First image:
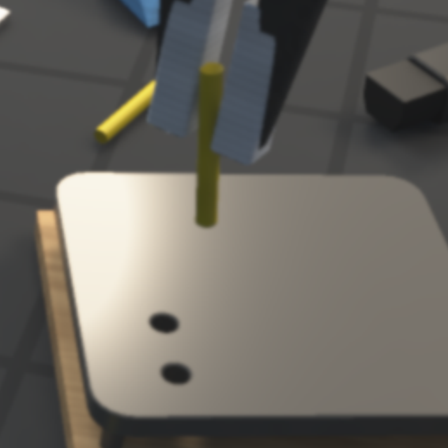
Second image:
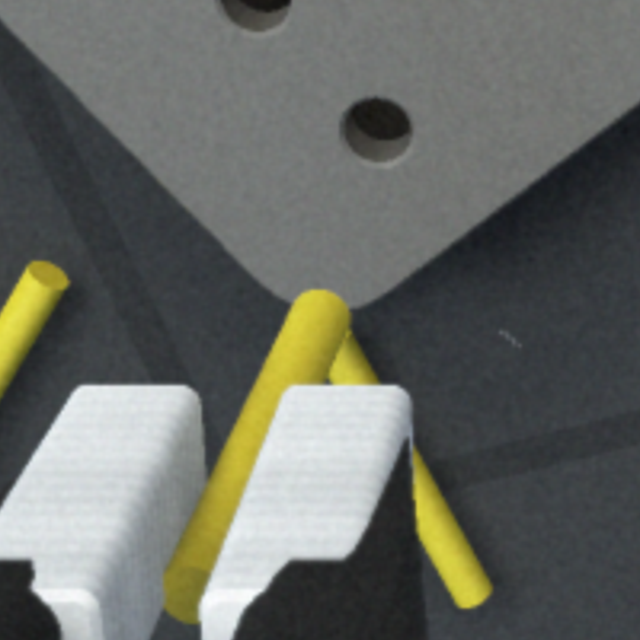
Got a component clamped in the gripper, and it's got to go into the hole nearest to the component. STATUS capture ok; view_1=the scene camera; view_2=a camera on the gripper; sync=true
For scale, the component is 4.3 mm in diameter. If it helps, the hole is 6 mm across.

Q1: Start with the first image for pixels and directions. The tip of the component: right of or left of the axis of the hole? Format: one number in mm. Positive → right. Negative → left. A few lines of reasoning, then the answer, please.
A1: Tip at [206, 221], hole at [176, 373]
Gap along the axis ≈ 39.0 mm
Pushed straight in, it lands at [178, 370]
Its miss has a component of 2.2 px right
Scale that way ≈ 4.89 px/mm
Offset = 2.2 / 4.89 = 0.4 mm
=> 0.4

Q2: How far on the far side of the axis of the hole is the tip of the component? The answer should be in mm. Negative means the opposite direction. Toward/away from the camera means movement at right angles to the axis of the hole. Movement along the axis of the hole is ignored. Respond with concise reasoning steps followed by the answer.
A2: The first image: tip at [206, 221], hole at [176, 373]
The second image: tip at [321, 315], hole at [377, 132]
Let g be the gap along the axis, d the offset away from the first image's camera, and s the offset to the right in the first image
s ≈ 0.4 mm
In the first image it looks 29.7 mm out along the axis: 0.74 g + 0.67 d = 29.7
In the second image it looks 13.9 mm out along the axis: 0.38 g - 0.71 d - 0.59 s = 13.9
Solving: g = 39.2 mm, d = 1.1 mm
=> 1.1

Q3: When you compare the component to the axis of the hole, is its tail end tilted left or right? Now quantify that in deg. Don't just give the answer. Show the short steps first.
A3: Tip at [206, 221]
30 mm back along its center line: [210, 89]
If it were straight, that would be at [230, 90]
The difference has a component of 19.2 px left
At about 5.58 px/mm, that's 19.2 / 5.58 = 3.4 mm
Its tail end leans asin(3.4 / 30) = 7° that way, so its tip points right
=> left, 7 degrees
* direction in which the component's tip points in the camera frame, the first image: [0.05, 0.80, 0.59]
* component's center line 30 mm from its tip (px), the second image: [212, 553]
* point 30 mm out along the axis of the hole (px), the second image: [337, 277]
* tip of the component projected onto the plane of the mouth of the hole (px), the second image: [376, 119]
